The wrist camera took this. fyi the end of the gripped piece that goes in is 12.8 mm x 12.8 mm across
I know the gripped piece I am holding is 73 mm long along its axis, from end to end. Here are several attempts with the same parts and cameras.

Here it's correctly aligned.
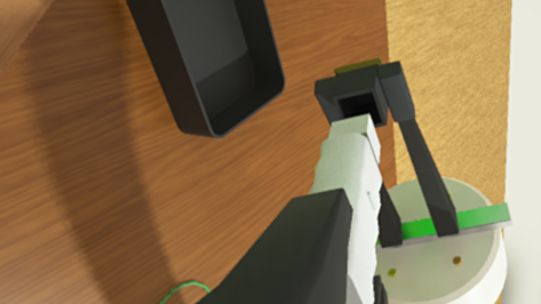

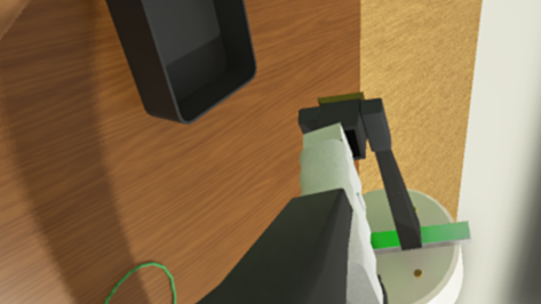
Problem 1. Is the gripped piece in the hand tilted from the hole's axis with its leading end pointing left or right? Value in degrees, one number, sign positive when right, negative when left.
-7
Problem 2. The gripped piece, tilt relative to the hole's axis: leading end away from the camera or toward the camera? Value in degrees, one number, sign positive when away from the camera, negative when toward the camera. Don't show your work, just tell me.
8
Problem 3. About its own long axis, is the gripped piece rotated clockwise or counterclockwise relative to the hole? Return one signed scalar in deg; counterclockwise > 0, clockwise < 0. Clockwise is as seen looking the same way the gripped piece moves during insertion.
6
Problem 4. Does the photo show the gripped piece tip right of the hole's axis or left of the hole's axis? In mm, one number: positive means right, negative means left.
-4.8
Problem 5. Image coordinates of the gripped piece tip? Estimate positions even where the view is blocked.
[327, 143]

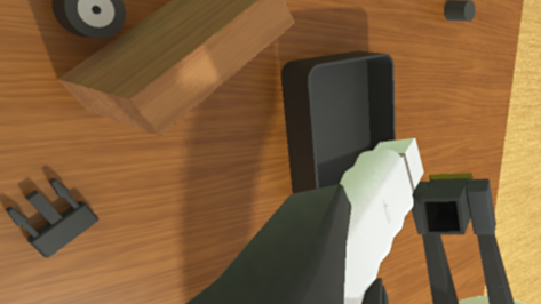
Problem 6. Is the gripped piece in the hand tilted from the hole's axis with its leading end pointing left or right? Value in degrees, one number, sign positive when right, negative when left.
-1
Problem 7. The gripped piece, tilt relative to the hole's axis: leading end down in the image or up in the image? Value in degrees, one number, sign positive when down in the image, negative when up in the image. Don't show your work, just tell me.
-5
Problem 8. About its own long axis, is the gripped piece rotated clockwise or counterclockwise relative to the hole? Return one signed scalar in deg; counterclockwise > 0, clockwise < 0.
3
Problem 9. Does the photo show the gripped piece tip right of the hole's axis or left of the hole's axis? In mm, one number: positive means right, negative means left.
-10.6
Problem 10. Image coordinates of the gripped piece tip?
[402, 156]

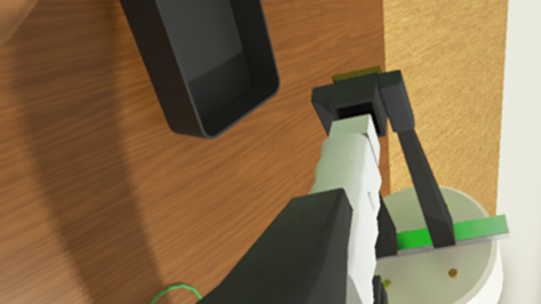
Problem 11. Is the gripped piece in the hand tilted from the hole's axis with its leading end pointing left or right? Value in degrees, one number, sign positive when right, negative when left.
0
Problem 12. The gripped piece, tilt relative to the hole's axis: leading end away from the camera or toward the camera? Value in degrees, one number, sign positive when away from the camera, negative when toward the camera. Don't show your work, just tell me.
0
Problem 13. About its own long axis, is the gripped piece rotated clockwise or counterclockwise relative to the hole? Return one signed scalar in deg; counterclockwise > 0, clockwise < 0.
0
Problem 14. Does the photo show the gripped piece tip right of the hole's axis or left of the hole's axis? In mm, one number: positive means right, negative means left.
0.1
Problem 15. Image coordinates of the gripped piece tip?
[356, 133]

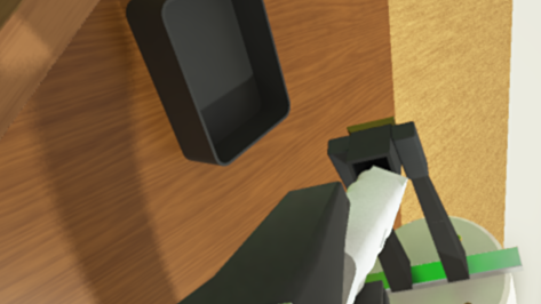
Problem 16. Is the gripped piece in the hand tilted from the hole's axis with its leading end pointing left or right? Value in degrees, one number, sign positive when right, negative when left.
11
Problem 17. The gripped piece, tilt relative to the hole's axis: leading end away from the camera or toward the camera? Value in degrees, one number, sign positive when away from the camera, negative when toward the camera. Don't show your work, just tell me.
19
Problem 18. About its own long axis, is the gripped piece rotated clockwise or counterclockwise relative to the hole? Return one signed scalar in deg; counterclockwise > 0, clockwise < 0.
-30
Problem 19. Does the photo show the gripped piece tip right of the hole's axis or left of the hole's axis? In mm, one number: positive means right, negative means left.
4.5
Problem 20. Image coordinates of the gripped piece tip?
[386, 188]

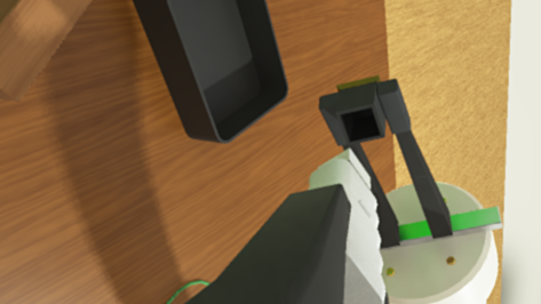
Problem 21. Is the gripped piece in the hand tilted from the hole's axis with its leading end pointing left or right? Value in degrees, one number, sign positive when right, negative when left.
-3
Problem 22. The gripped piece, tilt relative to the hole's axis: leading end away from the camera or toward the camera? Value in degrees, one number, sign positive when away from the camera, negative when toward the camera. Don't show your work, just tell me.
14
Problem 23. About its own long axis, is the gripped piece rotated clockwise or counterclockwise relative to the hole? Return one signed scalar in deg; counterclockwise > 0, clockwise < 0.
16
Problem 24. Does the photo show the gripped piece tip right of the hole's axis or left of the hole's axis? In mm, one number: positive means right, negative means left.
-3.2
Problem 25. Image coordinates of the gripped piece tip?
[344, 171]
